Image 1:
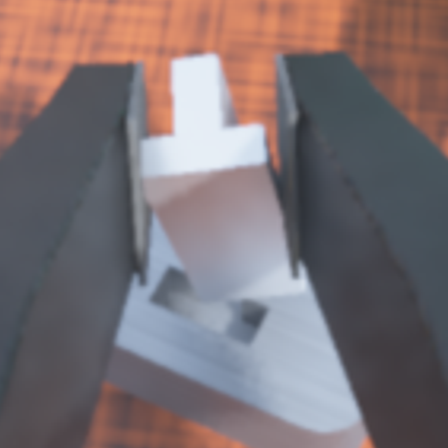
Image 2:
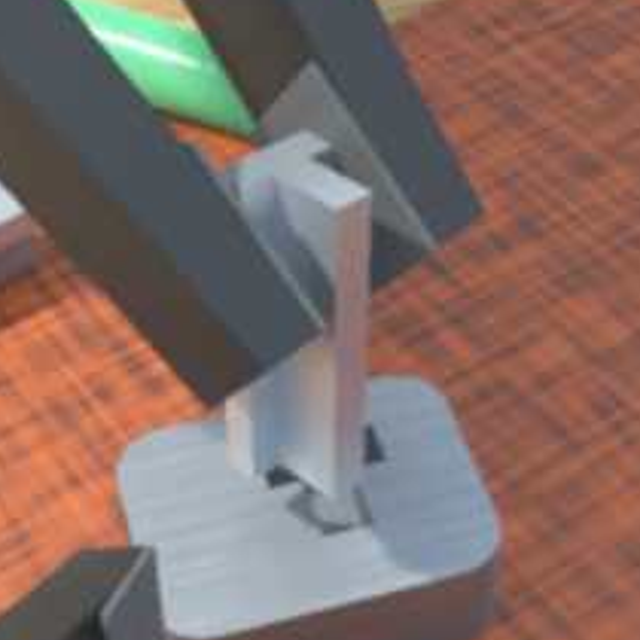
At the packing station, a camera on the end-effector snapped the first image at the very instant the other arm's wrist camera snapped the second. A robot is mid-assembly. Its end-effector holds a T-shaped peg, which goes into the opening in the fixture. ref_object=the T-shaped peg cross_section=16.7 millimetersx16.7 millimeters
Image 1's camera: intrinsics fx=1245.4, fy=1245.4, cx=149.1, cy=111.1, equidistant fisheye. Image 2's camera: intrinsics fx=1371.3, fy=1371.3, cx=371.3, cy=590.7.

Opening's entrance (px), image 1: (223, 277)
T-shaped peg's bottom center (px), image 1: (250, 250)
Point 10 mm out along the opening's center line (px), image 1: (222, 249)
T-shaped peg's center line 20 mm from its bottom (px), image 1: (230, 199)
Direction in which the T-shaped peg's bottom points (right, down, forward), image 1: [0.22, 0.48, 0.85]
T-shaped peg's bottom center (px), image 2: (308, 464)
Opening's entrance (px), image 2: (331, 483)
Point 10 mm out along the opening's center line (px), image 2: (328, 441)
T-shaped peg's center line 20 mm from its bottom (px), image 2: (307, 353)
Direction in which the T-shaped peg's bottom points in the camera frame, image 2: [-0.03, 0.70, 0.72]
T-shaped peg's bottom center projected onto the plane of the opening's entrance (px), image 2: (311, 500)
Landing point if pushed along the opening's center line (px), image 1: (250, 275)
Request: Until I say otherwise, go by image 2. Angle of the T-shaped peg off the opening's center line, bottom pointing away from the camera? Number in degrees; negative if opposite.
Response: -10
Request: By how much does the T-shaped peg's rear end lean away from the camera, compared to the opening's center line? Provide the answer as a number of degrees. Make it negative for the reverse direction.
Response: +10
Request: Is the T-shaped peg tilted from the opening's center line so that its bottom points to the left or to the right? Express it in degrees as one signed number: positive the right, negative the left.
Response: -3
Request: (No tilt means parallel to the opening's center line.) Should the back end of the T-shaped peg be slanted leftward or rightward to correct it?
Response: It should be slanted leftward.
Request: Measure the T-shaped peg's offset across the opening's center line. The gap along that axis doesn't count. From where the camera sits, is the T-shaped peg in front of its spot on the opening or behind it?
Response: in front
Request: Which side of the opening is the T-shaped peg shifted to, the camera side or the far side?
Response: The camera side, 3 mm.
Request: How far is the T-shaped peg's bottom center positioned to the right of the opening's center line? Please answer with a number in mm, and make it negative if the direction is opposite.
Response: -3
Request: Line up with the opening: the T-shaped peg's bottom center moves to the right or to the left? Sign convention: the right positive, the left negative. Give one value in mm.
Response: +3
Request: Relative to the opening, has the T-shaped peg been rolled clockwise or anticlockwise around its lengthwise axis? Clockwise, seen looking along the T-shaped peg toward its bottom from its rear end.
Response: Anticlockwise
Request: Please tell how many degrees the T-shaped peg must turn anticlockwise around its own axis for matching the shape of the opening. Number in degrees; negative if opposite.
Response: -28
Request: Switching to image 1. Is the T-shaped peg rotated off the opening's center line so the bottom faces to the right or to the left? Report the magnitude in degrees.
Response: 9° right
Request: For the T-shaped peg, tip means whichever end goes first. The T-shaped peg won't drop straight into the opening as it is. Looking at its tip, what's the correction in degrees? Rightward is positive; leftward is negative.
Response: -9°
